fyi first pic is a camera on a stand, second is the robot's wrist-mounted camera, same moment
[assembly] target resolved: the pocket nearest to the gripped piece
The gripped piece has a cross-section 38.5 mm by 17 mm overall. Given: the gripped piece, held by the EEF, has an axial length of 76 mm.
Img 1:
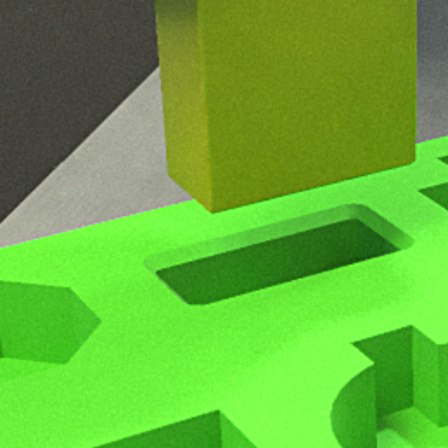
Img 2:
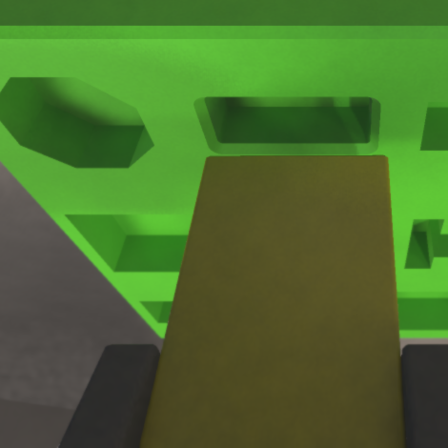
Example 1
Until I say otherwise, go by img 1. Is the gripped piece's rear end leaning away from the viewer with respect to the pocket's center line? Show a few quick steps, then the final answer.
If it were straight, the gripped piece would be seen about 67° from end-on
It's seen about 65° from end-on
Its rear end leans 67 - 65 = 2° toward the viewer, so its tip points away from the viewer
=> No
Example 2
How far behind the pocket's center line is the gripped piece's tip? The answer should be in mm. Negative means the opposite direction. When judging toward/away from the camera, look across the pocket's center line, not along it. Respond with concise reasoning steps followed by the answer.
Img 1: tip at (292, 171), pocket at (279, 251)
Img 2: tip at (300, 175), pocket at (290, 127)
Let g be the gap along the axis, d the offset away from img 1's camera, and s the offset to the right in img 1
s ≈ 3.0 mm
In img 1 it looks 13.2 mm out along the axis: 0.9 g + 0.43 d = 13.2
In img 2 it looks 10.3 mm out along the axis: 0.77 g - 0.61 d + 0.18 s = 10.3
Solving: g = 13.9 mm, d = 1.6 mm
=> 1.6
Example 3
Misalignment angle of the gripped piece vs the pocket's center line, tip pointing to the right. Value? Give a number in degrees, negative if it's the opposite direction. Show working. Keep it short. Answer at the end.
Tip at (292, 171)
20 mm back along its center line: (288, 57)
If it were straight, that would be at (286, 56)
The difference has a component of 2.3 px to the right
At about 6.23 px/mm, that's 2.3 / 6.23 = 0.4 mm
Its rear end leans asin(0.4 / 20) = 1° that way, so its tip points to the left
=> -1
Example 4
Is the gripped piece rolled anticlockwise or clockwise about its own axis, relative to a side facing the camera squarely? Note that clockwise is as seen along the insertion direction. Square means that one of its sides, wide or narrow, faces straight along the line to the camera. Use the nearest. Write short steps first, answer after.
Across its tip, its midline runs from (191, 196) to (388, 147)
Square to the camera, that would run from (181, 175) to (403, 167)
So it's rolled about 27° anticlockwise
=> Anticlockwise
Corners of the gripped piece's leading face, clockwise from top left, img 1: (172, 178), (366, 132), (412, 164), (212, 214)
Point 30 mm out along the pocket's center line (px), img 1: (269, 83)
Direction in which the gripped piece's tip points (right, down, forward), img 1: [0.02, 0.85, 0.53]
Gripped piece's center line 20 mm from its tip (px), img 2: (293, 261)
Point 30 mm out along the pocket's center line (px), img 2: (277, 242)
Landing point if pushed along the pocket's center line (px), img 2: (304, 127)
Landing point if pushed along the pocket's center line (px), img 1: (296, 246)
